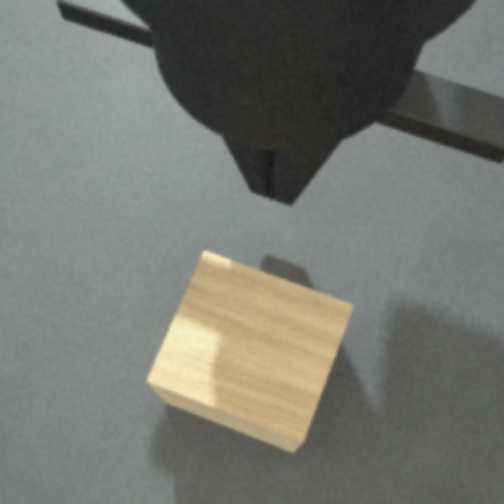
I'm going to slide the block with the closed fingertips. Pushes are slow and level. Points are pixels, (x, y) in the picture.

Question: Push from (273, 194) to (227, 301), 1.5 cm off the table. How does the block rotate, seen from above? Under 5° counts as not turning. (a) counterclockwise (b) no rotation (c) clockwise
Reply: a
